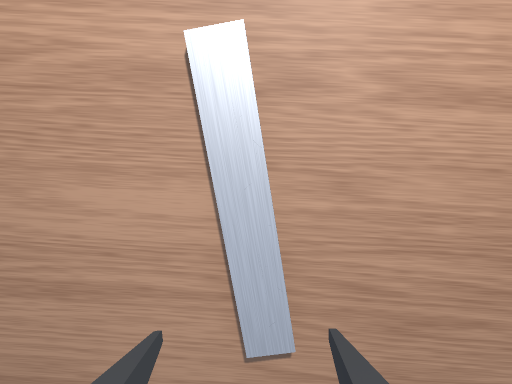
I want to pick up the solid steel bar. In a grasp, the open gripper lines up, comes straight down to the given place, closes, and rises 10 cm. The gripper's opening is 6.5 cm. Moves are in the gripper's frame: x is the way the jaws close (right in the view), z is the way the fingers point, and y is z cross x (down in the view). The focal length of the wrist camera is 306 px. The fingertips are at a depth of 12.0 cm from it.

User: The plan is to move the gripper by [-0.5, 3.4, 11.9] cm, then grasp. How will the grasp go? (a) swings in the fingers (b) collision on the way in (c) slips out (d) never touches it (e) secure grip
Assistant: a

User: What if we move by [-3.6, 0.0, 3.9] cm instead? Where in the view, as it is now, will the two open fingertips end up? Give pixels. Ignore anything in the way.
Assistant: [118, 287] and [242, 285]
